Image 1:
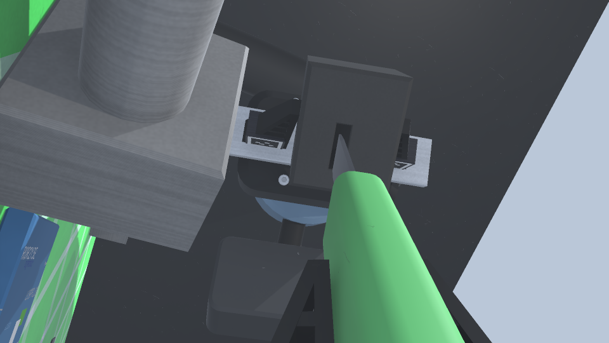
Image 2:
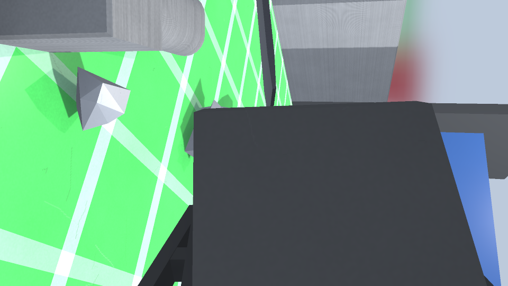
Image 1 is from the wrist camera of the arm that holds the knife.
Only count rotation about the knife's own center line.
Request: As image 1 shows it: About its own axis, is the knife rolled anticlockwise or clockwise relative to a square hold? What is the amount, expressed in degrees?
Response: 9° clockwise
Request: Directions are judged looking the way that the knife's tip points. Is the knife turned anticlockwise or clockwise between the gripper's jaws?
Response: Clockwise
